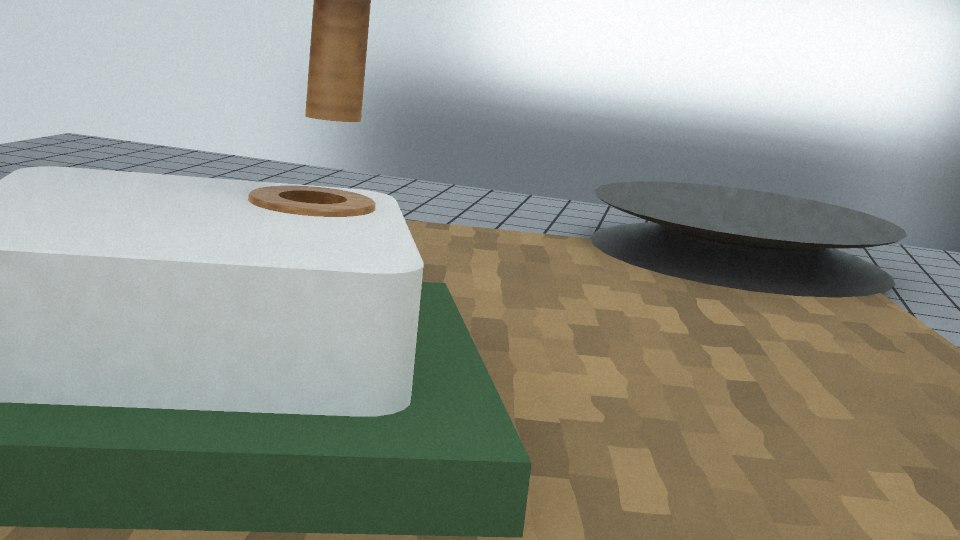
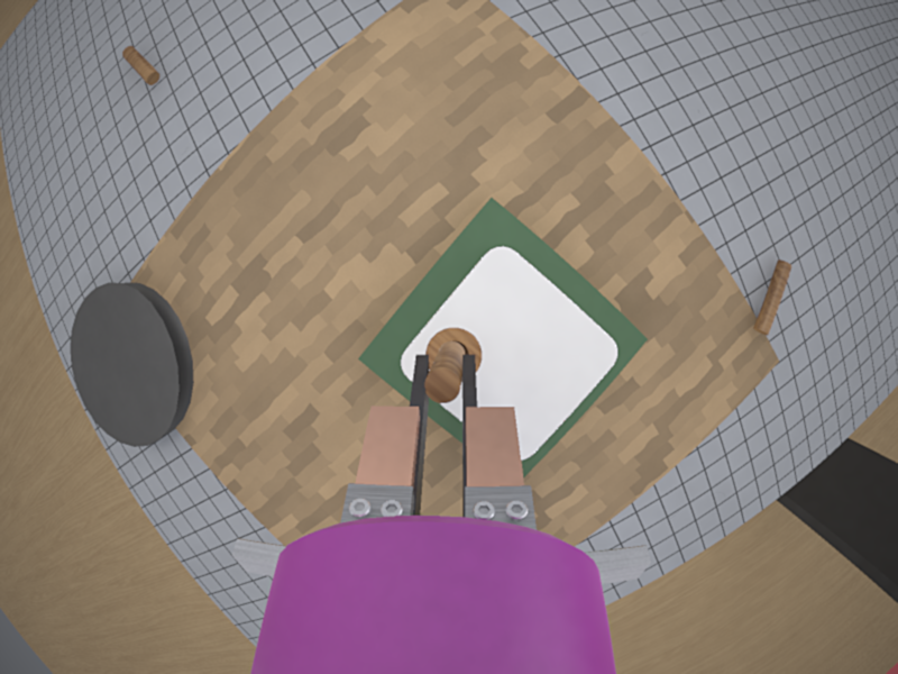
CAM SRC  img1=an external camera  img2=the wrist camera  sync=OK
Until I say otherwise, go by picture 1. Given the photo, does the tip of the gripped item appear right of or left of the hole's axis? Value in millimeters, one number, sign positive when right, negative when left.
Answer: +3.3

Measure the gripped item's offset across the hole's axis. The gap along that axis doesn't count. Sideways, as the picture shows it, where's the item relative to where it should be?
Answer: Too far right

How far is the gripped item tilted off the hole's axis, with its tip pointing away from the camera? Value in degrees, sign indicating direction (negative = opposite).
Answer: -2

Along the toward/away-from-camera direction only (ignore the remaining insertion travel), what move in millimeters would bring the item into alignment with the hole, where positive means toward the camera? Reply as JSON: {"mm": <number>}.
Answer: {"mm": -2.9}

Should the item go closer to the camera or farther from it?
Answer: Farther
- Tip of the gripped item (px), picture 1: (333,118)
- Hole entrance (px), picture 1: (312,197)
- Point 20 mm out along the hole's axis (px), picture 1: (319,108)
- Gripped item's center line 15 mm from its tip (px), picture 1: (338,49)
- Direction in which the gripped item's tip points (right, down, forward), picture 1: [-0.10, 0.97, 0.20]
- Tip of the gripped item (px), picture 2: (451,354)
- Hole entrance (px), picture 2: (453,356)
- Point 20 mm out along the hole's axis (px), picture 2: (452,364)
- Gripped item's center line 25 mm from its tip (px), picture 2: (447,367)
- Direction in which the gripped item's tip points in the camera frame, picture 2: [0.06, -0.17, 0.98]
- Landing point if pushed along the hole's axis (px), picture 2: (452,347)
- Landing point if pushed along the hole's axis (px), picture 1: (327,200)
